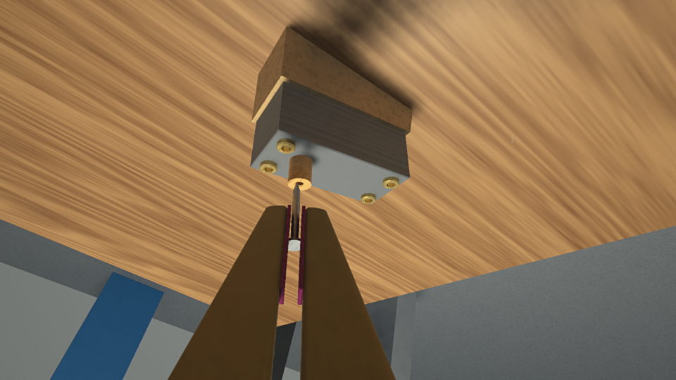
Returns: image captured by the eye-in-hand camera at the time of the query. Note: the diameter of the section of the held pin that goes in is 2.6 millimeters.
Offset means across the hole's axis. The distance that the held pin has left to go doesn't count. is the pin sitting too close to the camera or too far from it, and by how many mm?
too close to the camera, 4.8 mm
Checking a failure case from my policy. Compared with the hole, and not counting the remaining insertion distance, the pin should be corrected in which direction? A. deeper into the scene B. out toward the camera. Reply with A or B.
A
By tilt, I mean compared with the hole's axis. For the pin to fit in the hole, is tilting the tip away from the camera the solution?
No
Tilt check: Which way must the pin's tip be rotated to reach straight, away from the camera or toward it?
The tip must be rotated 15° toward the camera.
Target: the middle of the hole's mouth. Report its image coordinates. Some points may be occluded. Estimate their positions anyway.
[299, 184]
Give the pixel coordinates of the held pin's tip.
[297, 183]
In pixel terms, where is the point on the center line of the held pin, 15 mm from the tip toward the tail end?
[295, 215]
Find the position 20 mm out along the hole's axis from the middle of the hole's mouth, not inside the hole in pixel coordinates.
[296, 235]
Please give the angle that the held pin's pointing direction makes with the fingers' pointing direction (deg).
12
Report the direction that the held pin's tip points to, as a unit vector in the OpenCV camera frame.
[-0.04, -0.71, 0.71]
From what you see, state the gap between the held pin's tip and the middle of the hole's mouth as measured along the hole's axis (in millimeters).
2.4
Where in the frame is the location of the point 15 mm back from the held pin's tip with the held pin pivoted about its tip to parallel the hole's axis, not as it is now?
[294, 222]
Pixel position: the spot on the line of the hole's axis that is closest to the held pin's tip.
[299, 190]
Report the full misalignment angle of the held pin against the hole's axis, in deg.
15
